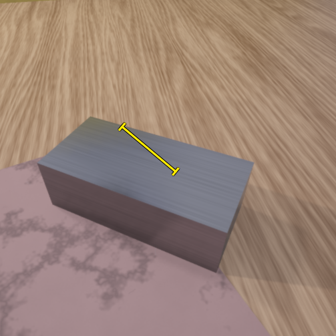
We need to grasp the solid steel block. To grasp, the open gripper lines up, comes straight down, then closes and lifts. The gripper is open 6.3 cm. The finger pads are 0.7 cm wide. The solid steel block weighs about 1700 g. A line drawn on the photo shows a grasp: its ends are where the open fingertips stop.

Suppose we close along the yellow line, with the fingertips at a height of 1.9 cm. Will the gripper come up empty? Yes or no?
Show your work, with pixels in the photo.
Open fingertips: (122, 126) and (175, 171)
Way in: a finger hits the solid steel block at (182, 148).
Answer: Yes
